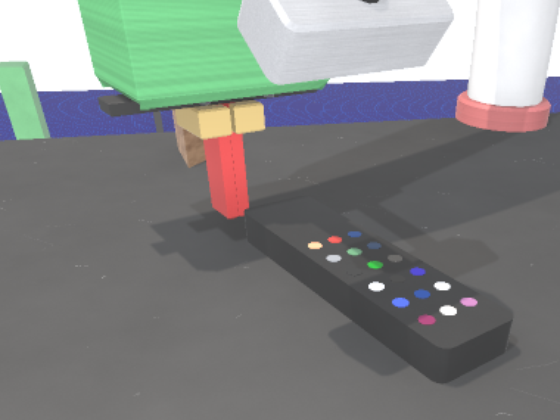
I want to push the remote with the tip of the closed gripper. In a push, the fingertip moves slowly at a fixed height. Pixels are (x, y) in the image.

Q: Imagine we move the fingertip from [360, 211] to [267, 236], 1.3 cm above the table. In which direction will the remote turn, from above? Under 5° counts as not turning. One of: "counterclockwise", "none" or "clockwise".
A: counterclockwise
